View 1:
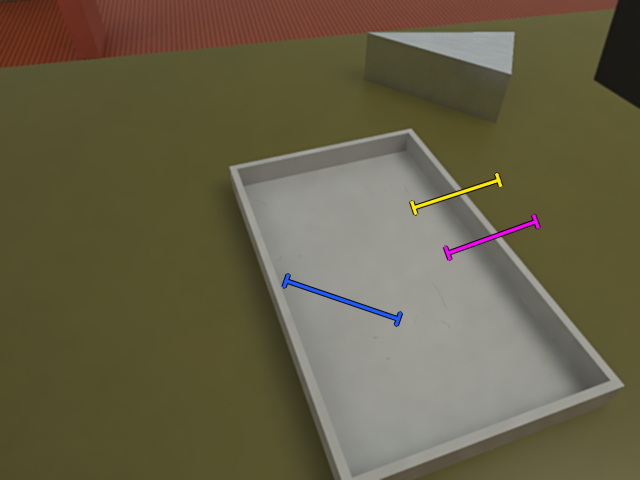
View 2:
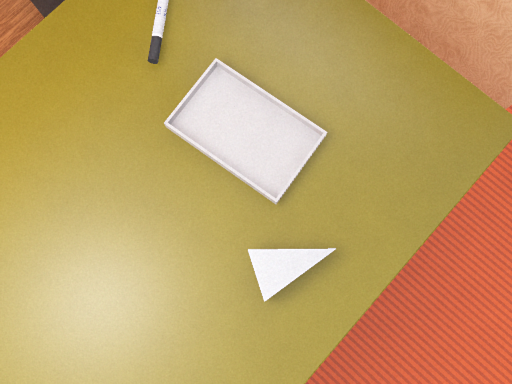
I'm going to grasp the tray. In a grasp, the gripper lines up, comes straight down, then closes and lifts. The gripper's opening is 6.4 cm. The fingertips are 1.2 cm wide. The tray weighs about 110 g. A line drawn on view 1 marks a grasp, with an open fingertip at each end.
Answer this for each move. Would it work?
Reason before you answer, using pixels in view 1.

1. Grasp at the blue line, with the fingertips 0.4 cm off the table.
Open fingertips: (286, 280) and (398, 319)
Way in: a finger hits the tray at (271, 262).
Answer: No.
